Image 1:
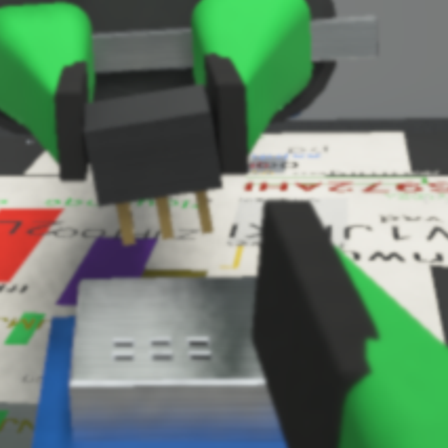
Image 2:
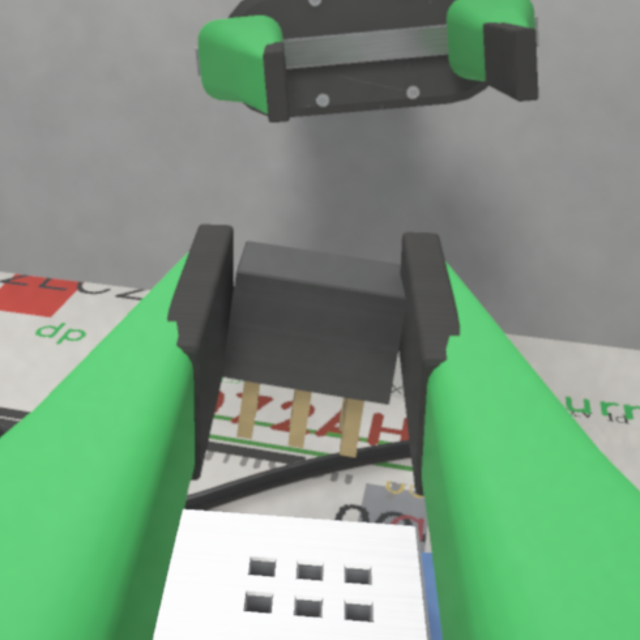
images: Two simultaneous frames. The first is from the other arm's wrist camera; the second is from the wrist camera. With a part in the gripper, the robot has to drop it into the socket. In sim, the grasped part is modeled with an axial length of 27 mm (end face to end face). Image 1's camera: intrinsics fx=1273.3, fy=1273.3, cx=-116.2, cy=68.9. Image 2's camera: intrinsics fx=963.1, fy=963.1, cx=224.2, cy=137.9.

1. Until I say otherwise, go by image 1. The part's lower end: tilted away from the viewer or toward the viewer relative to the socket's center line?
away

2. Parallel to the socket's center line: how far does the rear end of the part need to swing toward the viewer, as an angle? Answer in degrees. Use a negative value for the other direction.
-8

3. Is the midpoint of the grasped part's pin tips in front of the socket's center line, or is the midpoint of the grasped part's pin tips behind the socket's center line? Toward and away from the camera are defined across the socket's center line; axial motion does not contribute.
in front

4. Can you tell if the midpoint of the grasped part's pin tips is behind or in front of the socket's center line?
in front

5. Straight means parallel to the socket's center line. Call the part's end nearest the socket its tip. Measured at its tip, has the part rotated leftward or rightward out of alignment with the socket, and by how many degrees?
Rightward, 7°

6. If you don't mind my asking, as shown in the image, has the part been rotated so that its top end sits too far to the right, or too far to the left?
Its top end sits 7° too far to the left.

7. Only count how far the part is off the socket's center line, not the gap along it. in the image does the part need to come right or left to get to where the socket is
left

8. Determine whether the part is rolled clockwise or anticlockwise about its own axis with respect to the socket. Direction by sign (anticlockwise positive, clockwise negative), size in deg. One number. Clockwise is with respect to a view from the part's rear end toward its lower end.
0
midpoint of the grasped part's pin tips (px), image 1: [167, 228]
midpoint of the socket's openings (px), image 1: [161, 349]
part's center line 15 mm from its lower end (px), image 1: [154, 162]
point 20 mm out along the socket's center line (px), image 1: [156, 259]
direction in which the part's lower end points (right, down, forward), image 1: [0.22, 0.94, 0.26]
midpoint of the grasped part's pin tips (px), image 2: [296, 431]
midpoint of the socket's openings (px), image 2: [309, 587]
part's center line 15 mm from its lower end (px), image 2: [310, 342]
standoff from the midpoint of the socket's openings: 2.75 cm
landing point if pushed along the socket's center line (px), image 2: [293, 574]
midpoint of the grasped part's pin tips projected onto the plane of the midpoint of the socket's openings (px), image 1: [174, 353]

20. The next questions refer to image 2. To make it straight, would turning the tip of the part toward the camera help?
No

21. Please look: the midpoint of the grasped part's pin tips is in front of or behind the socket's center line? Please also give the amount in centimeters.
0.28 cm behind
